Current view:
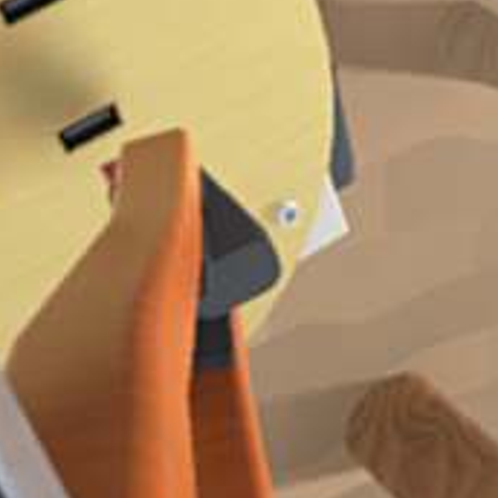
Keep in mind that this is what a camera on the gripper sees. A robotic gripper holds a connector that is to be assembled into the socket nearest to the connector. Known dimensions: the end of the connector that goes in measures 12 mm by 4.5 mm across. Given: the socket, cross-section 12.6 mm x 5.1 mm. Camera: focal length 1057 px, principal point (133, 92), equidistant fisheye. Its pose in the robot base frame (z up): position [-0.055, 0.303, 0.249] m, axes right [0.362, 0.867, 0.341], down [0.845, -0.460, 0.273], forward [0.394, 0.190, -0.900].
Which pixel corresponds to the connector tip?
(132, 162)
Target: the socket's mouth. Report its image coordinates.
(90, 128)
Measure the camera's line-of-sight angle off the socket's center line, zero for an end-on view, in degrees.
25.4°
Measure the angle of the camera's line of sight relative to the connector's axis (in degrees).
26.6°
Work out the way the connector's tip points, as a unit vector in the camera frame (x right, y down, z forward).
[-0.30, -0.28, 0.91]
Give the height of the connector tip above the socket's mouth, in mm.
13 mm
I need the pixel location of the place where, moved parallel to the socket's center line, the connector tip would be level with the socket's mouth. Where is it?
(109, 140)
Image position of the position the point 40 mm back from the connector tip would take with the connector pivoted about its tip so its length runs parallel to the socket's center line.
(224, 252)
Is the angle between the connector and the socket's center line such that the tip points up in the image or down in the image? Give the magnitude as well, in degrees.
0.0°
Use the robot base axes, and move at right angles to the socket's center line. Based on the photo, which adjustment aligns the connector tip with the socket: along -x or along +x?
-x
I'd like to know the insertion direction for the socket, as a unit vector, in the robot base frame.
[0.00, 0.00, -1.00]
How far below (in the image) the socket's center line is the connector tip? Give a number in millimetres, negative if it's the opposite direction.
3
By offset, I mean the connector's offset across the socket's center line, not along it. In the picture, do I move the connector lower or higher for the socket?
Move it higher in the picture.
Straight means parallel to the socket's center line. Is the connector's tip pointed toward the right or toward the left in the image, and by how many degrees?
Toward the right, 2.8°
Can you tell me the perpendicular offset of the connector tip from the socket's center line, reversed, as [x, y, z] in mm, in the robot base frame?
[-4.2, -2.5, 0.0]
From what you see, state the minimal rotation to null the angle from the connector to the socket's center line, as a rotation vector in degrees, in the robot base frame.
[-3, 1, 0]
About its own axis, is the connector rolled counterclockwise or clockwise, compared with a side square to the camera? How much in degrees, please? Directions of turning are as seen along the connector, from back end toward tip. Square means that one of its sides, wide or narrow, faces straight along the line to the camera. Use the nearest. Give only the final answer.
clockwise, 18.5°
